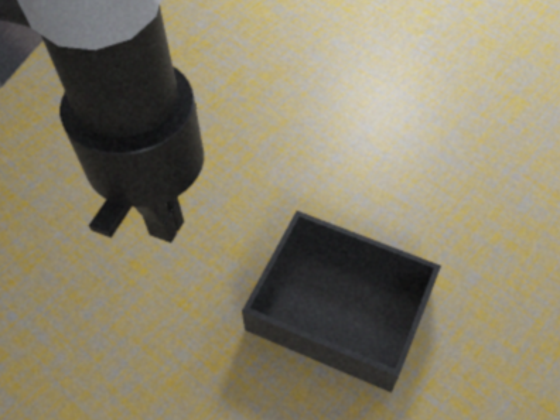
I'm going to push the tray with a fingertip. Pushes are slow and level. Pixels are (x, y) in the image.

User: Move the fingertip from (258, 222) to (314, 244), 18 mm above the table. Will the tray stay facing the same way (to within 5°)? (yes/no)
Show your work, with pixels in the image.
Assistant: In the image, it goes mostly right.
The center of mass is at (341, 301). Projected to the push's height, it's at (342, 297).
The push's line passes above the center of mass.
Pushing right, above the center of mass, turns it clockwise.
Answer: no
